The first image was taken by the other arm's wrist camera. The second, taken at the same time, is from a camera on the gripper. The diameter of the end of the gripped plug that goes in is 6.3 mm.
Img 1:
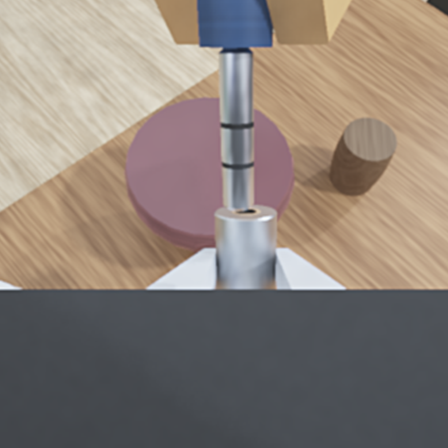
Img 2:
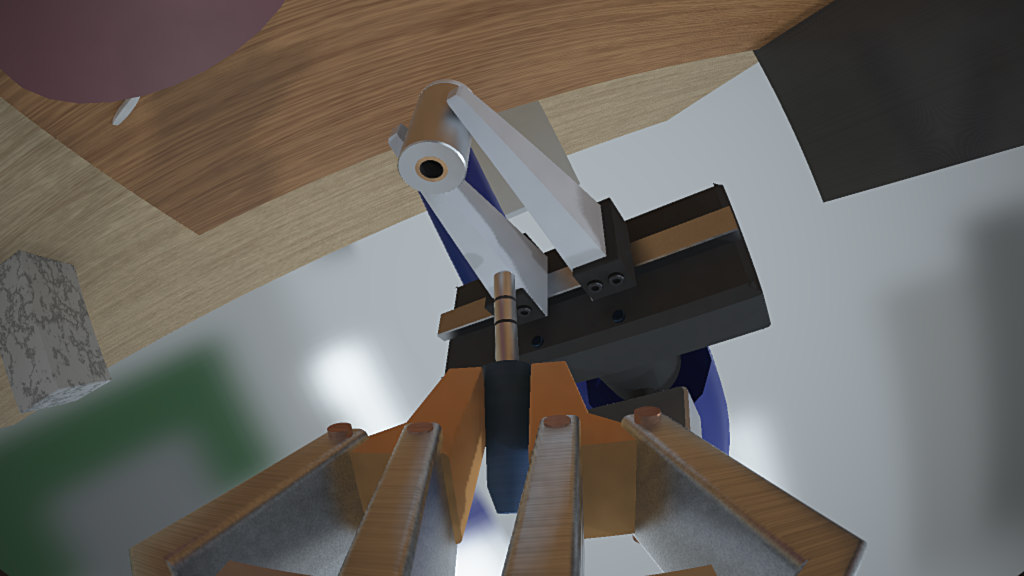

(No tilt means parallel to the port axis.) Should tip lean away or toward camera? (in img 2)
away
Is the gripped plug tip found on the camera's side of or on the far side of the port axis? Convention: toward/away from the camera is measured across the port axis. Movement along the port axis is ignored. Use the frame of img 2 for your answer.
far side
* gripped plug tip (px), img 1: x=238, y=207
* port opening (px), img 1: x=246, y=211
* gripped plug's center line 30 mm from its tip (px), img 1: x=236, y=47
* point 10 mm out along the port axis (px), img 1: x=246, y=178
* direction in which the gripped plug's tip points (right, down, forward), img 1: [0.01, 0.89, 0.46]
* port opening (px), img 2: x=431, y=169
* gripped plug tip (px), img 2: x=503, y=274
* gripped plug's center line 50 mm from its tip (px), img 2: x=510, y=440
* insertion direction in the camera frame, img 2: [0.02, -0.80, 0.60]
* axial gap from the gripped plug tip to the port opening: 0.010 m
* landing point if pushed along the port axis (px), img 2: x=505, y=248
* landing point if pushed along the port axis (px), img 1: x=238, y=254
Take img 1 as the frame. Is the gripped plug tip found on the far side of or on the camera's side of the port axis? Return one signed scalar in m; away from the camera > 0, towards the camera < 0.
-0.037
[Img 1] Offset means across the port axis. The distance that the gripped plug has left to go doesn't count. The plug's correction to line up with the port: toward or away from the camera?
Away
